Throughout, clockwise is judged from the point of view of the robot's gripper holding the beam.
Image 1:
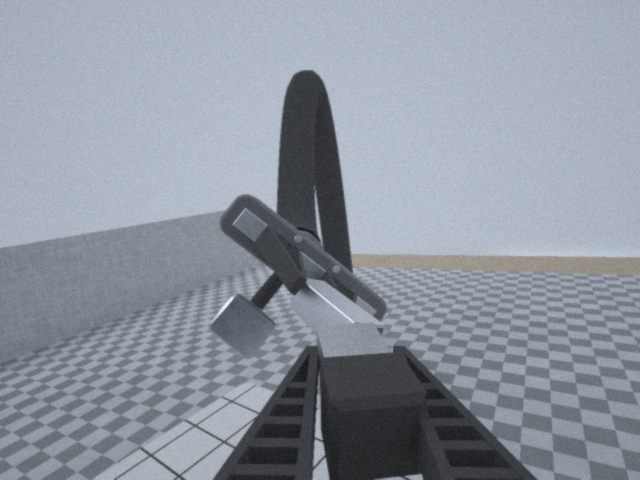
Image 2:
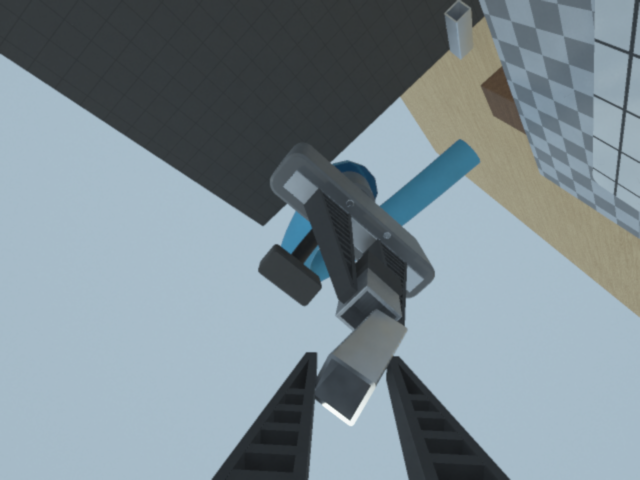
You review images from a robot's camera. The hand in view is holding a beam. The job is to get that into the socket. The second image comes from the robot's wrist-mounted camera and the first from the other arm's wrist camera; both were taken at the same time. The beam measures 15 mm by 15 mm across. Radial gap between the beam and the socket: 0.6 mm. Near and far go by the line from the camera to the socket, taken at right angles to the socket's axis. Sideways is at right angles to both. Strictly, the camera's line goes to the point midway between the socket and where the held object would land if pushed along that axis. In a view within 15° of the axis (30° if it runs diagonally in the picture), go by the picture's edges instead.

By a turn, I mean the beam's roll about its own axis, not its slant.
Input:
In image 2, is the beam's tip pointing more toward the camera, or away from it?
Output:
away

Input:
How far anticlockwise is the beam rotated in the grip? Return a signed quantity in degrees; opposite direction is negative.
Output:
-25

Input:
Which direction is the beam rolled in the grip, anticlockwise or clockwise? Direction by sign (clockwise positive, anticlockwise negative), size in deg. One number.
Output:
25
